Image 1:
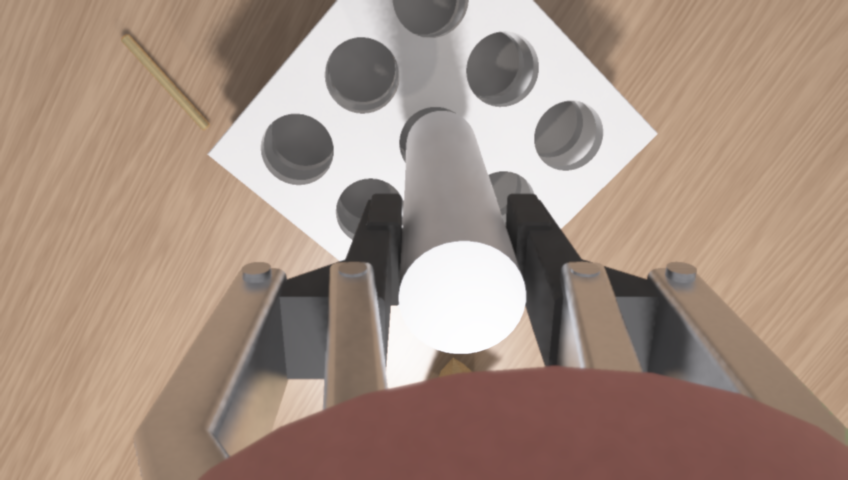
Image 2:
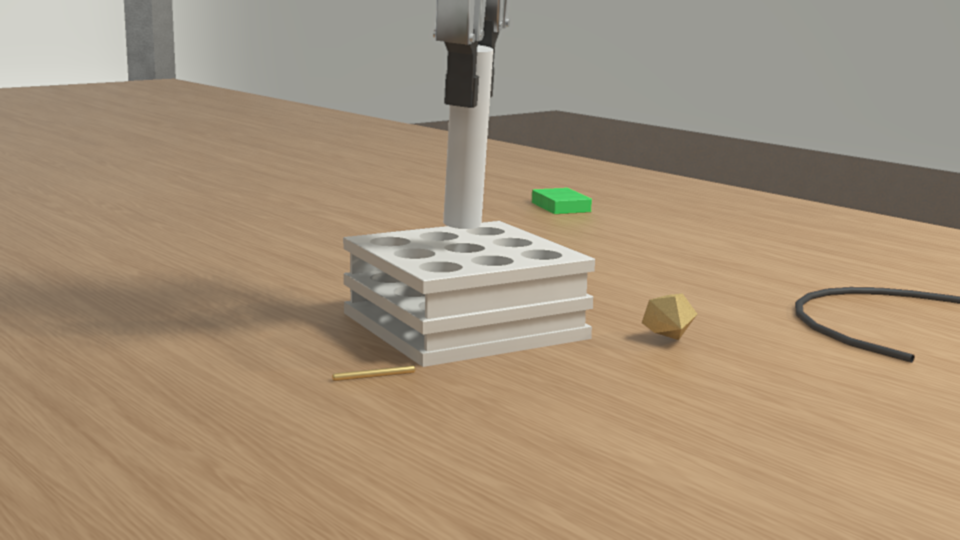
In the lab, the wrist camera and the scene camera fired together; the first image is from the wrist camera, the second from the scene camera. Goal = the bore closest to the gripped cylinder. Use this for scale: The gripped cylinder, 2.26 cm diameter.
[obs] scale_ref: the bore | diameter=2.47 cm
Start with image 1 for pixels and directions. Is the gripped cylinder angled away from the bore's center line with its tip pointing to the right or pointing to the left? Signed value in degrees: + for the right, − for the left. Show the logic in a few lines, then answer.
Tip at (441, 145)
50 mm back along its center line: (448, 198)
If it were straight, that would be at (464, 184)
The difference has a component of 15.1 px to the left
At about 3.95 px/mm, that's 15.1 / 3.95 = 3.8 mm
Its rear end leans asin(3.8 / 50) = 4° that way, so its tip points to the right
=> 4
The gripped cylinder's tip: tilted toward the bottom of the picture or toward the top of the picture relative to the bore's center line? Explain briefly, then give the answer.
Tip at (441, 145)
50 mm back along its center line: (448, 198)
If it were straight, that would be at (464, 184)
The difference has a component of 13.7 px toward the bottom of the picture
At about 3.85 px/mm, that's 13.7 / 3.85 = 3.6 mm
Its rear end leans asin(3.6 / 50) = 4° that way, so its tip points toward the top of the picture
=> Up
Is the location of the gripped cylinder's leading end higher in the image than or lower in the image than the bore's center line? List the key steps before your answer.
Tip at (441, 145), bore at (434, 143)
Gap along the axis ≈ 14.8 mm
Pushed straight in, it lands at (436, 137)
Its miss has a component of 5.8 px toward the top of the picture
Scale that way ≈ 2.89 px/mm
Offset = 5.8 / 2.89 = 2.0 mm
=> Higher
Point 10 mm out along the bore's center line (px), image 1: (438, 148)
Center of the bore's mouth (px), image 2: (464, 247)
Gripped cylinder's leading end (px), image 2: (462, 223)
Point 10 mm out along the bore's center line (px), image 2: (464, 231)
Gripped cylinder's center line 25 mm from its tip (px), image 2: (464, 182)
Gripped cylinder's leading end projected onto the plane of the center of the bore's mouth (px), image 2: (461, 247)
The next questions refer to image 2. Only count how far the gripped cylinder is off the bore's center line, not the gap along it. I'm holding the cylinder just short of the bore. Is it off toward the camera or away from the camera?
It's off away from the camera.
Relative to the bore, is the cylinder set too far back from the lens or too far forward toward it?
Too far back from the lens, 1.2 mm.
